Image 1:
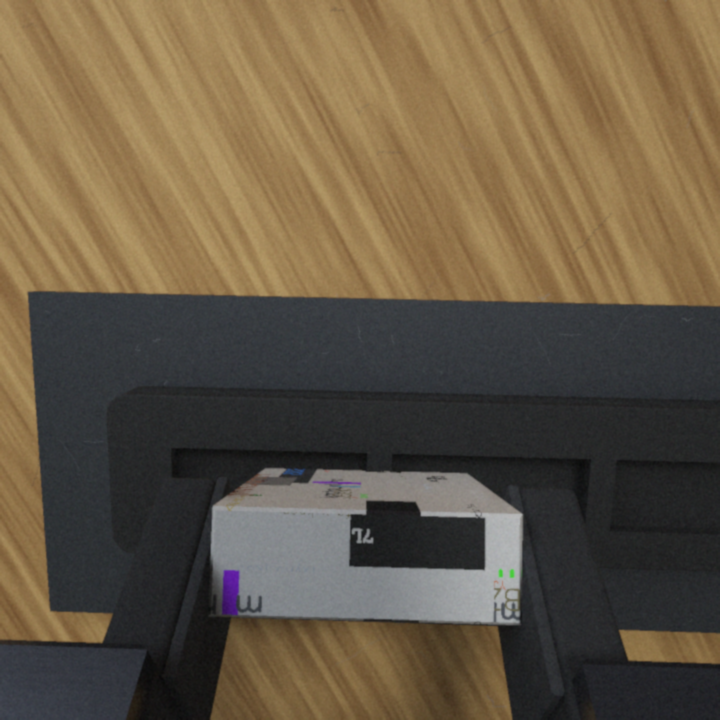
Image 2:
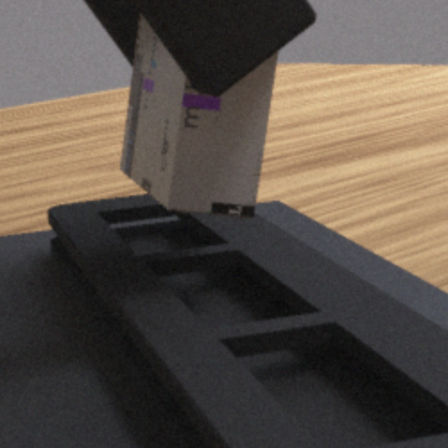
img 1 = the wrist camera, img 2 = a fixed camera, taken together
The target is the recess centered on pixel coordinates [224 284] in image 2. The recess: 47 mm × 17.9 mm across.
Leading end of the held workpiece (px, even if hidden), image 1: [365, 505]
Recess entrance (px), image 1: [489, 492]
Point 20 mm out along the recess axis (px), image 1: [509, 530]
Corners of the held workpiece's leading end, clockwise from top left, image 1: [268, 470], [464, 475], [463, 541], [266, 536]
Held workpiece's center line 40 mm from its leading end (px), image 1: [365, 556]
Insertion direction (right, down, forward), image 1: [0.02, -0.15, 0.99]
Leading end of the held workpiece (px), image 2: [181, 193]
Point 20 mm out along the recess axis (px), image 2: [215, 167]
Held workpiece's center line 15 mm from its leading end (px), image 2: [192, 114]
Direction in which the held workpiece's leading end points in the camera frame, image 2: [-0.14, 0.98, 0.15]
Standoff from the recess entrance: 10.7 mm
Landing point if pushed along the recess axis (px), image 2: [185, 249]
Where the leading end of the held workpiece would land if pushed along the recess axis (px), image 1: [365, 487]
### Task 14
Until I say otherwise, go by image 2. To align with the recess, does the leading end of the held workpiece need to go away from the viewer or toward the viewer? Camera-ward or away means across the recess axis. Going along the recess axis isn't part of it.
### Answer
Toward
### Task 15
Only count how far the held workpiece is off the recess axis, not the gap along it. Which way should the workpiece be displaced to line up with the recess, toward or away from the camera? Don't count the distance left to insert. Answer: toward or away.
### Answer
toward
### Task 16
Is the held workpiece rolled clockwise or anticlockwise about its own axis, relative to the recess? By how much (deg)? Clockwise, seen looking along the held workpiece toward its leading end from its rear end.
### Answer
0°
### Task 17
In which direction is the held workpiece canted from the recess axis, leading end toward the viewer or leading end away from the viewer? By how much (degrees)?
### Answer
Toward, 2°
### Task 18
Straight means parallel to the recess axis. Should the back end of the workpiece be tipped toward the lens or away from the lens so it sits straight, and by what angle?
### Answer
Toward the lens, 2°
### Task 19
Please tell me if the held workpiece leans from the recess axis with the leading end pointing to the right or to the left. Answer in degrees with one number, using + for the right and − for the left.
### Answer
-13
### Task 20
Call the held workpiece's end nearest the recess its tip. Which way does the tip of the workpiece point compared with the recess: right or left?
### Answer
Left
